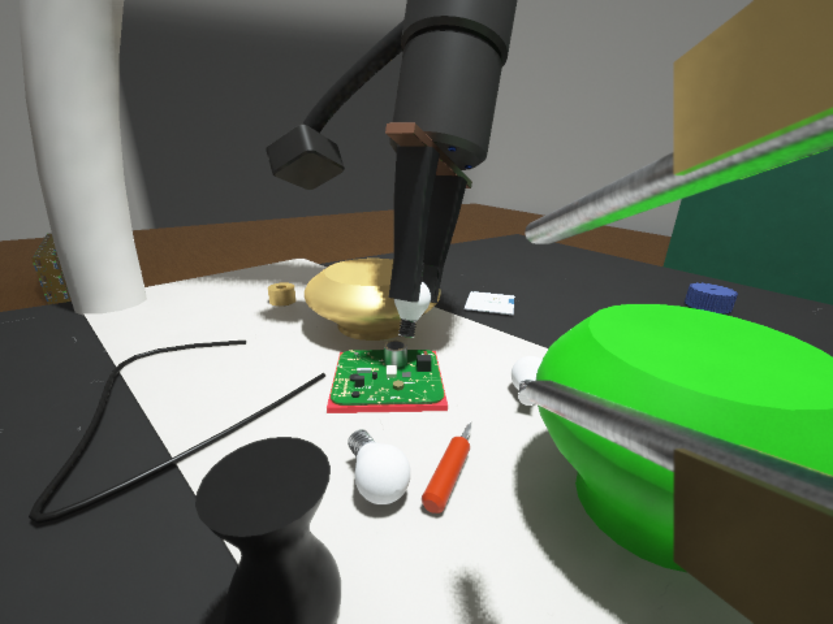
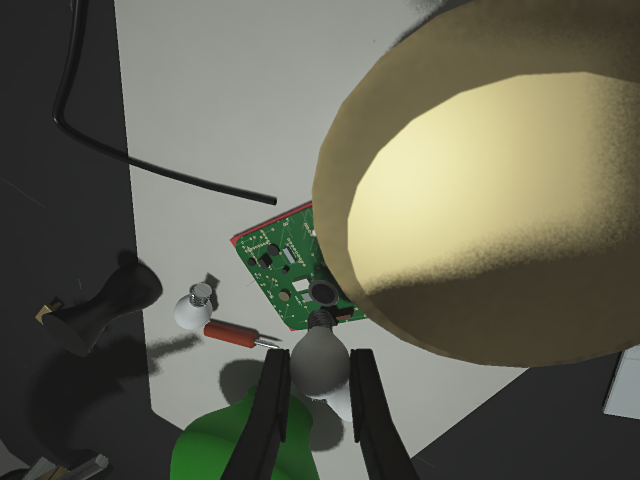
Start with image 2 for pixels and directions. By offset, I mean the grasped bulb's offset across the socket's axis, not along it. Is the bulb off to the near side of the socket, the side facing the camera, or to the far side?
far

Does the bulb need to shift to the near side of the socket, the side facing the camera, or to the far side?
near

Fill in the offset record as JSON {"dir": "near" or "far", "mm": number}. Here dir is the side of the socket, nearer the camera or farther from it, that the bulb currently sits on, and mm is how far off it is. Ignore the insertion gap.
{"dir": "far", "mm": 7}

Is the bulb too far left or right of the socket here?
right

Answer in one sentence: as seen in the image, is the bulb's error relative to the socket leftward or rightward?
Its error is rightward.

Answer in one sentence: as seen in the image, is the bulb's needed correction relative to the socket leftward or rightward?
Its needed correction is leftward.

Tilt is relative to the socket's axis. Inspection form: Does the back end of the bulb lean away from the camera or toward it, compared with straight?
The back end leans 7° toward the camera.

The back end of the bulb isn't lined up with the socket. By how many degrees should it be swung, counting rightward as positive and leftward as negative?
-18°
